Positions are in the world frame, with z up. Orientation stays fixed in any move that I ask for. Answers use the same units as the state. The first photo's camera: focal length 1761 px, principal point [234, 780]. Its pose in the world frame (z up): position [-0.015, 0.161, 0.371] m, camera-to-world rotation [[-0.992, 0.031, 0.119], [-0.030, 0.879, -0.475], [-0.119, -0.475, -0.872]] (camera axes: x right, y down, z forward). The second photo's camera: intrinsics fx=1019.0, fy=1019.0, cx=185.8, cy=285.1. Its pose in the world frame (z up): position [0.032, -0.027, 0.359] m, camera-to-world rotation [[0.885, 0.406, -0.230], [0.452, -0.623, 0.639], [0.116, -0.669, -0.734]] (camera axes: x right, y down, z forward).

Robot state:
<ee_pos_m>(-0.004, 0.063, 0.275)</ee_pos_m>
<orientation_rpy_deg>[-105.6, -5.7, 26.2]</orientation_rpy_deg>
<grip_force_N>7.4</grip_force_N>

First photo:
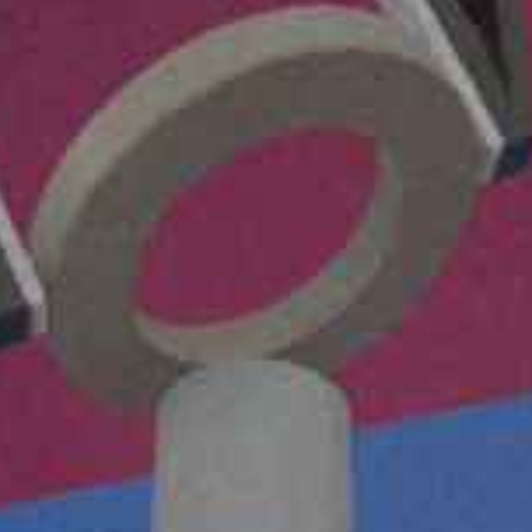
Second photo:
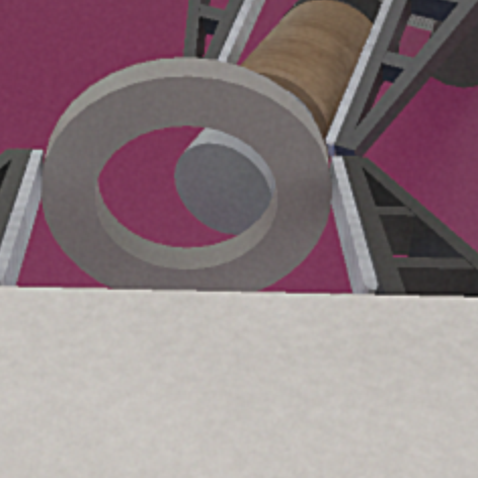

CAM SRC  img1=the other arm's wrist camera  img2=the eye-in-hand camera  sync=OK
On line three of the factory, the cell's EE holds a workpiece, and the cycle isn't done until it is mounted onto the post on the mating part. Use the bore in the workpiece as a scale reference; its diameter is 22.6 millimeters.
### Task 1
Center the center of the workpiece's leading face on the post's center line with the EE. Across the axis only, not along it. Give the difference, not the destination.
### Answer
(0.002, 0.000, -0.008)
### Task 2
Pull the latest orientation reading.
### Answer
[-105.6, -5.7, 26.2]
